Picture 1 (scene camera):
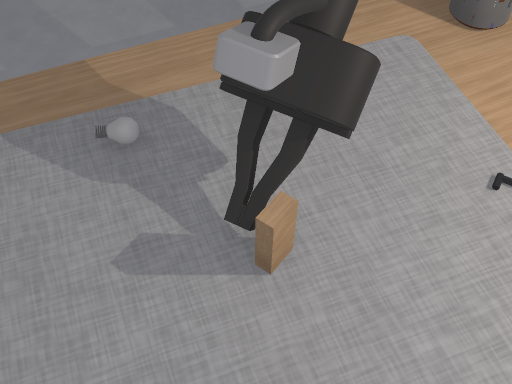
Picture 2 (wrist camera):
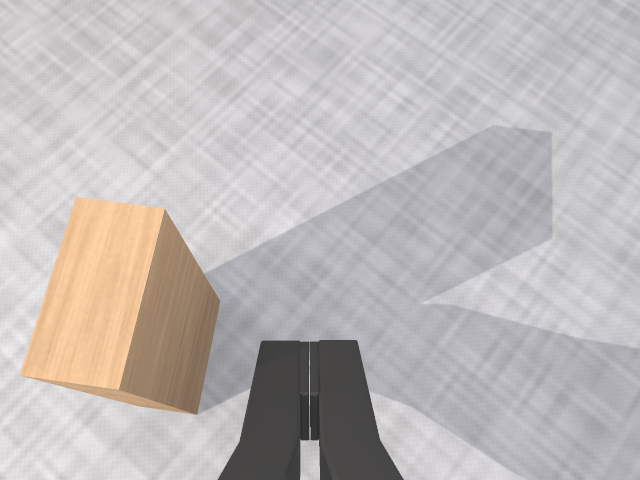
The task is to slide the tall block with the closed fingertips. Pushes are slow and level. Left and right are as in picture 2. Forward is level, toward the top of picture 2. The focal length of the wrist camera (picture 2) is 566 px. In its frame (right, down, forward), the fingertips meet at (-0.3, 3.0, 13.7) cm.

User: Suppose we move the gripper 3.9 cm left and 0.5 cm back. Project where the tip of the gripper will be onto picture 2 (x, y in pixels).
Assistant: (147, 383)

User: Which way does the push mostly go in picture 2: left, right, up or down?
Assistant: left

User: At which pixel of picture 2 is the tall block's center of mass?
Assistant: (148, 327)

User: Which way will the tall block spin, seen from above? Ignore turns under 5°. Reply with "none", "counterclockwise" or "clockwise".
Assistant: clockwise
